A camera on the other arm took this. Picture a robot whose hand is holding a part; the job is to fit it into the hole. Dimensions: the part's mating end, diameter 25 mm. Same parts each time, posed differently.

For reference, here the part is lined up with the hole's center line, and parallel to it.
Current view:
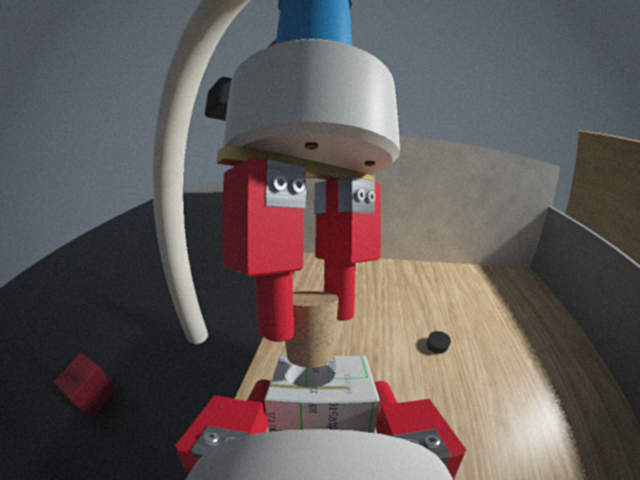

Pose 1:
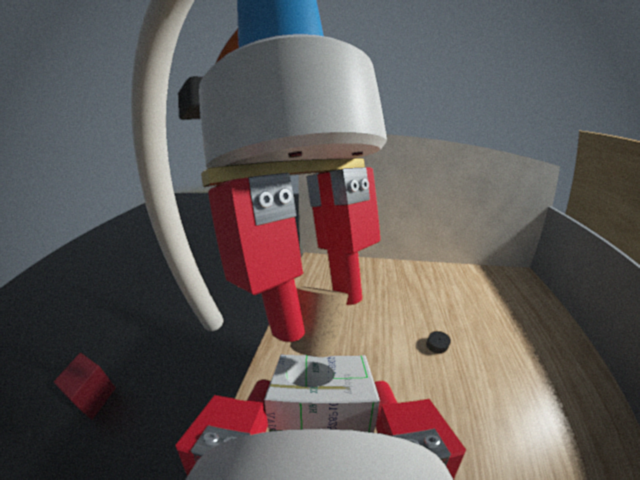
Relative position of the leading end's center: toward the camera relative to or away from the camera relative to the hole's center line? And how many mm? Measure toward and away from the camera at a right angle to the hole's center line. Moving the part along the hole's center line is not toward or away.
4.5 mm away
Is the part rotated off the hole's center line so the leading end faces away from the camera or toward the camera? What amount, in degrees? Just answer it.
9.0° toward
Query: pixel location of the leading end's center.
(312, 349)
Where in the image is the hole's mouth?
(310, 373)

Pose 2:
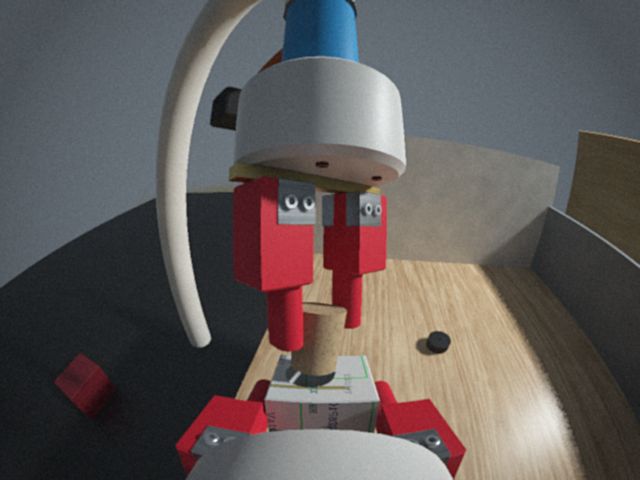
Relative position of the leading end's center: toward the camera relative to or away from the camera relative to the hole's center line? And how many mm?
1.0 mm away
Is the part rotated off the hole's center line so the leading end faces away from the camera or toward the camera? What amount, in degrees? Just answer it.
5.6° toward
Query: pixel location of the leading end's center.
(313, 365)
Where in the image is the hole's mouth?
(310, 373)

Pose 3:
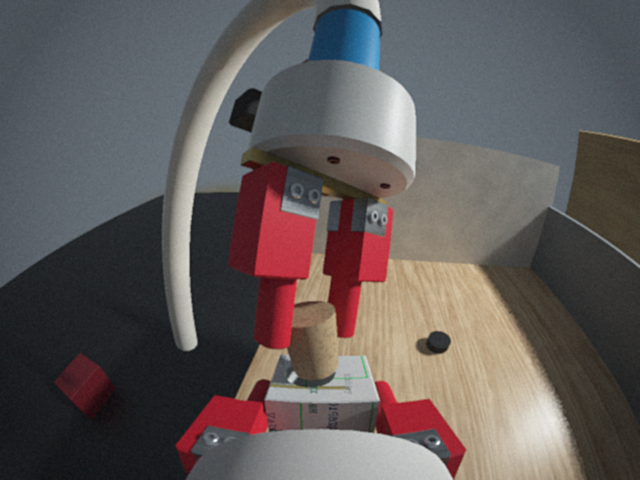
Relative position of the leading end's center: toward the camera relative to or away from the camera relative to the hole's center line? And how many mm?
0.3 mm away
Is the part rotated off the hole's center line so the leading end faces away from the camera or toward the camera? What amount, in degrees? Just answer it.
7.5° away
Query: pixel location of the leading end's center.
(315, 365)
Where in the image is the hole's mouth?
(310, 373)

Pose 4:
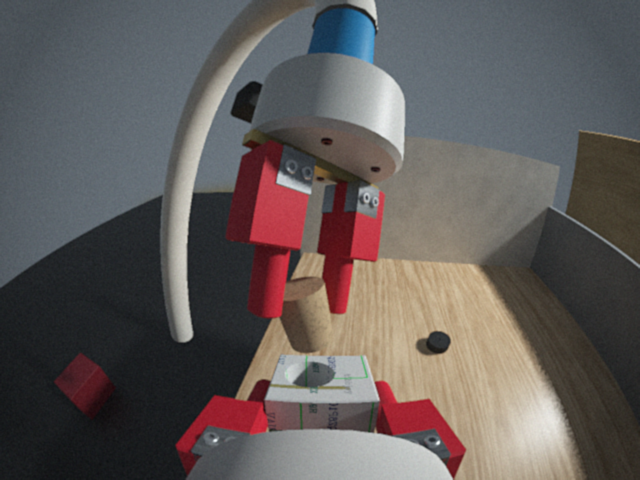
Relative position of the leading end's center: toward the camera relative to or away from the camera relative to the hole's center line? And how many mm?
9.3 mm away
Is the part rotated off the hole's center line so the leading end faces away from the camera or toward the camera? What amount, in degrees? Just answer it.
10.2° away
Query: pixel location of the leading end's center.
(311, 339)
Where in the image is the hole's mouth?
(310, 373)
